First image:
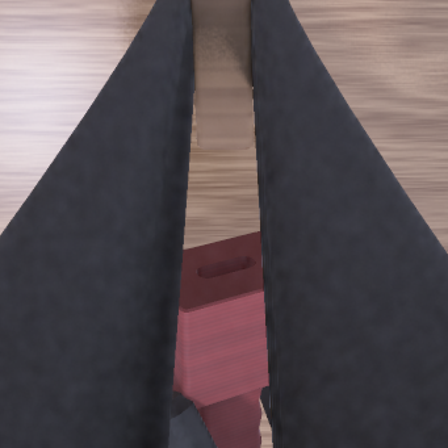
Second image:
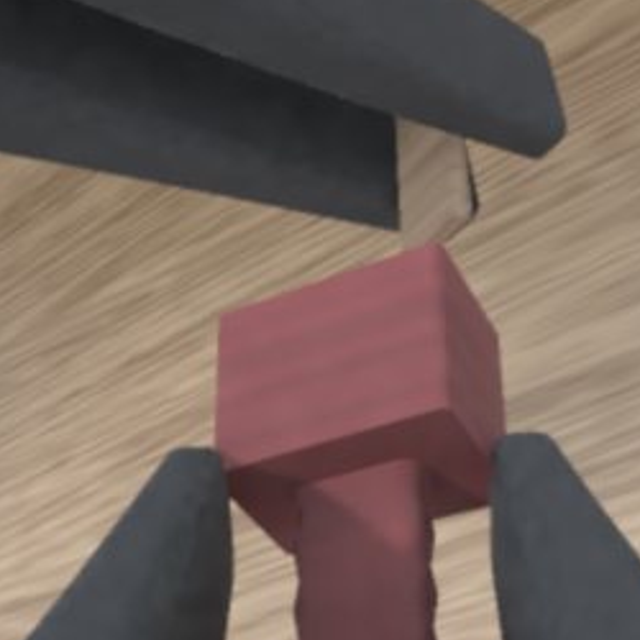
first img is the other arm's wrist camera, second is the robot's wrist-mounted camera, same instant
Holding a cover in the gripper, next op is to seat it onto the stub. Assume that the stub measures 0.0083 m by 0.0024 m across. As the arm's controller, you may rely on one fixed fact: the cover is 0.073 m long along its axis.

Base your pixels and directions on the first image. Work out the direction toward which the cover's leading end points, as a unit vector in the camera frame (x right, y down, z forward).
[-0.04, -0.96, -0.29]
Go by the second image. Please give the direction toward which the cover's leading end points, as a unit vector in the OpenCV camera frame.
[0.04, -0.87, 0.50]
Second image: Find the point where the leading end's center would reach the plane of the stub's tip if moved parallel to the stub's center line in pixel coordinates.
(355, 200)
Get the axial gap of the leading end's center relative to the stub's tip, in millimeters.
14.2 mm
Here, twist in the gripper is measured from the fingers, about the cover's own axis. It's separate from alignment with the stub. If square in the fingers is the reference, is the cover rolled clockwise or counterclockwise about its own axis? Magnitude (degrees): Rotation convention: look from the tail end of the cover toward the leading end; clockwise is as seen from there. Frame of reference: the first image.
counterclockwise, 23 deg
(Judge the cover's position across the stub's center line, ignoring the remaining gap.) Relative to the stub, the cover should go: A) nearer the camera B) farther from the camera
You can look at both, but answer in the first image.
B
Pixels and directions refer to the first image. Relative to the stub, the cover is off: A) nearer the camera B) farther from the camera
A
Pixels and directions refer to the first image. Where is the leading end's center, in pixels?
(226, 267)
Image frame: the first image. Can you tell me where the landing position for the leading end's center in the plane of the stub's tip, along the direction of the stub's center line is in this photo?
(223, 174)
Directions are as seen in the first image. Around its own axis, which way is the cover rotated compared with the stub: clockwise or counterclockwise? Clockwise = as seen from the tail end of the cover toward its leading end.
clockwise
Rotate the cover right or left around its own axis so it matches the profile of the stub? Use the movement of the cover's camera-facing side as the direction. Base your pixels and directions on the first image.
left
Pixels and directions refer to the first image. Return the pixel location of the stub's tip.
(225, 147)
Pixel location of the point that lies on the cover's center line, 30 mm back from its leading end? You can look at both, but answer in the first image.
(227, 438)
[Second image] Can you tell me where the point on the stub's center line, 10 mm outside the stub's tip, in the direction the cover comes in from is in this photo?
(441, 326)
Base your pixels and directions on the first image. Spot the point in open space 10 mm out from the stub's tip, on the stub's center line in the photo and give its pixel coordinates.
(227, 209)
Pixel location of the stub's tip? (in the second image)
(436, 240)
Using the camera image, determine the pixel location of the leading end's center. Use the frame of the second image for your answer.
(358, 326)
